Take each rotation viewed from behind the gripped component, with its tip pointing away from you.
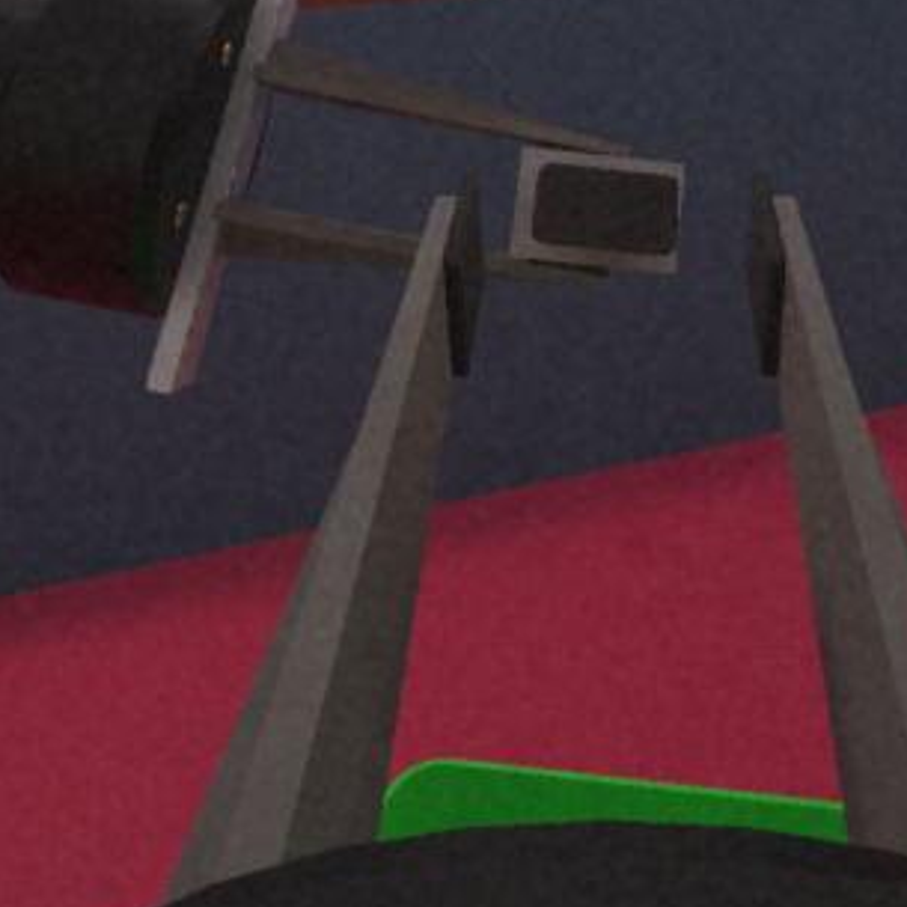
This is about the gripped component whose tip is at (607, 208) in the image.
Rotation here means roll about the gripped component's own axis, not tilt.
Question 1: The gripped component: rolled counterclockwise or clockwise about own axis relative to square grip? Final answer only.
Clockwise
